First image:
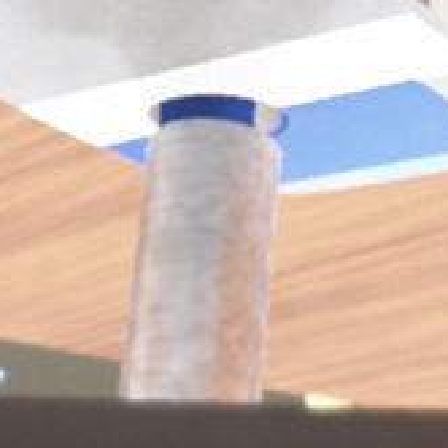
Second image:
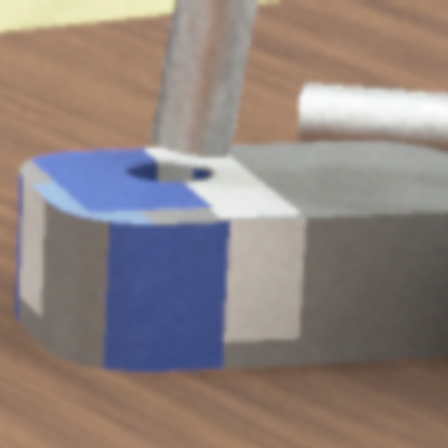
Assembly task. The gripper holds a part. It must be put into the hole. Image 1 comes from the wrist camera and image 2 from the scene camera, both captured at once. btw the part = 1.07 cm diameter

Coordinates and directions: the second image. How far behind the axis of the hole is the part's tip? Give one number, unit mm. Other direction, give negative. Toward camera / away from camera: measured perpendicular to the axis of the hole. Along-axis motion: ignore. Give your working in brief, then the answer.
The second image: tip at (189, 147), hole at (170, 171)
The first image: tip at (214, 150), hole at (215, 120)
Let g be the gap along the axis, d the offset away from the second image's camera, and s the offset to the right in the second image
s ≈ 2.4 mm
In the second image it looks 3.2 mm out along the axis: 0.97 g + 0.24 d = 3.2
In the first image it looks 0.0 mm across the axis (right is positive): -0.96 d - 0.29 s = 0.0
Solving: g = 3.5 mm, d = -0.7 mm
Answer: -0.7

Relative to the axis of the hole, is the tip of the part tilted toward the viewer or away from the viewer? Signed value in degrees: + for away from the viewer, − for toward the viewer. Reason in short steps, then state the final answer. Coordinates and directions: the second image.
Tip at (189, 147)
10 mm back along its center line: (203, 71)
If it were straight, that would be at (193, 70)
The difference has a component of 0.6 px away from the viewer
At about 1.78 px/mm, that's 0.6 / 1.78 = 0.3 mm
Its tail end leans asin(0.3 / 10) = 2° that way, so its tip points toward the viewer
Answer: -2
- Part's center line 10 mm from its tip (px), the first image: (202, 266)
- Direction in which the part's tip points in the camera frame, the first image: [0.09, -0.94, 0.32]
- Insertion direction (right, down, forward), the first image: [0.02, -0.98, 0.21]
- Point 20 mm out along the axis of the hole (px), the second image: (177, 17)
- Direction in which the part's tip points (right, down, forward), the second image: [-0.17, 0.89, 0.43]
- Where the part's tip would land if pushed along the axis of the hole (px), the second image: (188, 173)
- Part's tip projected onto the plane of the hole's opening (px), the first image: (215, 109)

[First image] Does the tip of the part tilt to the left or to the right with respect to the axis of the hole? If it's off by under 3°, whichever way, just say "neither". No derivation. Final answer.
Right
